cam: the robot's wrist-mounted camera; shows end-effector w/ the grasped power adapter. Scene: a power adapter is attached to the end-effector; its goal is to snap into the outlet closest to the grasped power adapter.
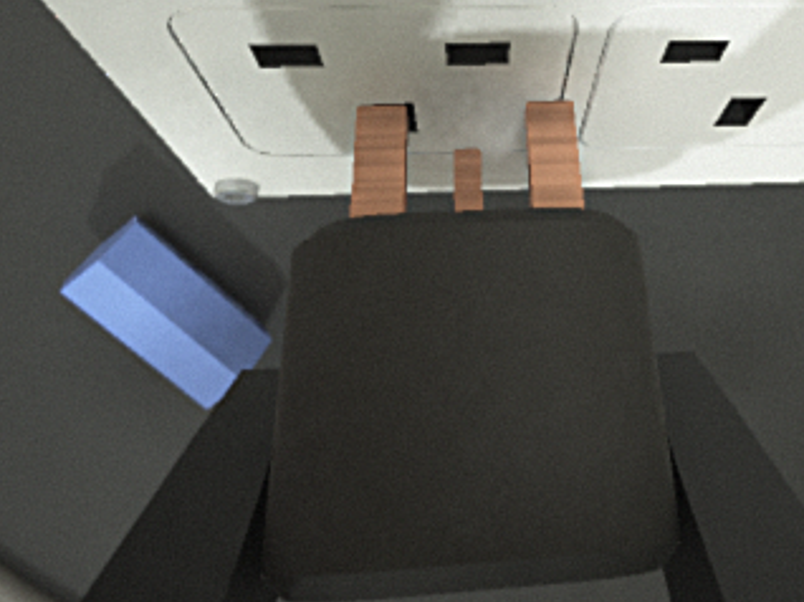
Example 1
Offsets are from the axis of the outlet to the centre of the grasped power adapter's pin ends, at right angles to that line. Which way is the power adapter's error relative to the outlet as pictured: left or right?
Right

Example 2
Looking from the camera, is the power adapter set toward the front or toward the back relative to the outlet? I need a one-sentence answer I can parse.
It is set toward the back.

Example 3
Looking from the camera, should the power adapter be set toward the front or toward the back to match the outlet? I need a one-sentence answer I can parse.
It should be set toward the front.

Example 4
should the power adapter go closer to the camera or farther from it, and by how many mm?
closer to the camera, 13 mm
